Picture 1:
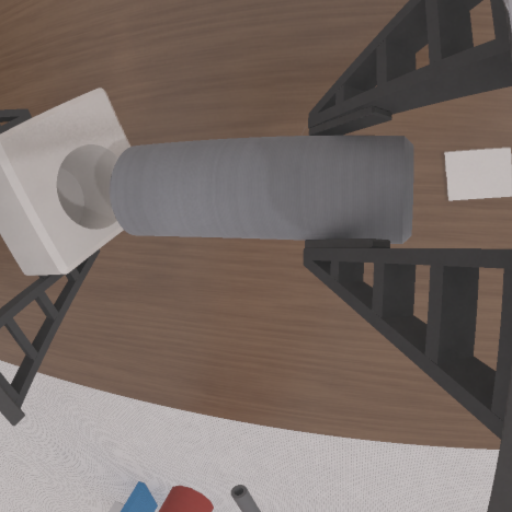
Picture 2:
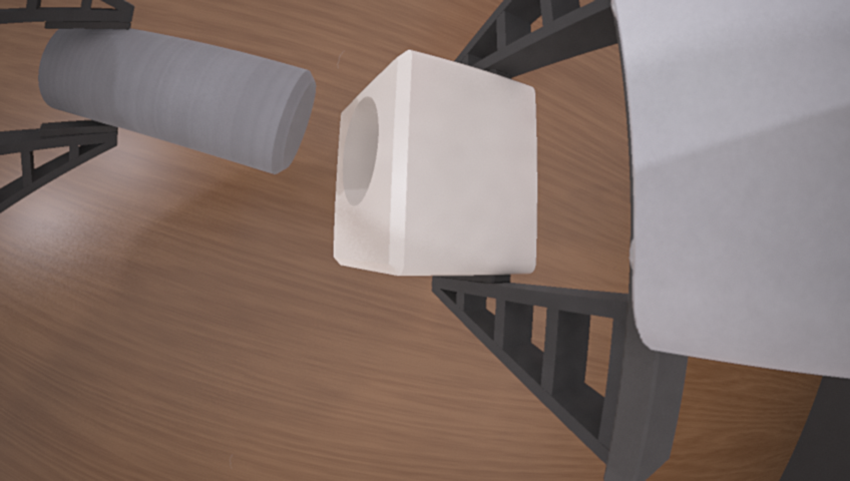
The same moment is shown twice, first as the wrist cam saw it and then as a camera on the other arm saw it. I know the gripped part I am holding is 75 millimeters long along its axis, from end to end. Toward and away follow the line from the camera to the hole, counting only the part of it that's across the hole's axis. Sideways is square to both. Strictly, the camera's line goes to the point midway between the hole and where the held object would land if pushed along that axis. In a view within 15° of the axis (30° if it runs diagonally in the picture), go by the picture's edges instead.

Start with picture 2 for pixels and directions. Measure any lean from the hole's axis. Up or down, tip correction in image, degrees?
Up 11°
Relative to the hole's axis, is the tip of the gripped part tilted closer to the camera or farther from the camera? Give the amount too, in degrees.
Closer, 19°
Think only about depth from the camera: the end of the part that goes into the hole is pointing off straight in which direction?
Toward the camera
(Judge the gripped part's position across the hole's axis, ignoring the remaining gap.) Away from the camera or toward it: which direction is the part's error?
Away from the camera.
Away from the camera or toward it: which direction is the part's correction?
Toward the camera.
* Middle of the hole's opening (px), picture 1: (94, 186)
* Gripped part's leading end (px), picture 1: (132, 190)
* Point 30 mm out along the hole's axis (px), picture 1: (153, 166)
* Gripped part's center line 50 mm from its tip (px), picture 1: (307, 187)
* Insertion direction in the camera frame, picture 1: [-0.83, 0.03, 0.56]
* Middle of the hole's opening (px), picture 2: (358, 150)
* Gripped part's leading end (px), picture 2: (299, 124)
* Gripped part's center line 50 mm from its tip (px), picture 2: (126, 77)
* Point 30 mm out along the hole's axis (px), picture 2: (227, 138)
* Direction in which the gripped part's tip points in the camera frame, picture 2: [0.93, 0.29, 0.23]
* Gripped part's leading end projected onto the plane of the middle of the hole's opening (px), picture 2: (356, 131)
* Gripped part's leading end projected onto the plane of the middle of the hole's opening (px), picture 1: (107, 198)
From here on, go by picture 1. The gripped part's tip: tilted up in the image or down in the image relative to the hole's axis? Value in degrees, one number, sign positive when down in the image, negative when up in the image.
-12
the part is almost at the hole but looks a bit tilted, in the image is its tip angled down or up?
its tip is angled up.
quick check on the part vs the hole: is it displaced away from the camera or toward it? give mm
away from the camera, 3.2 mm
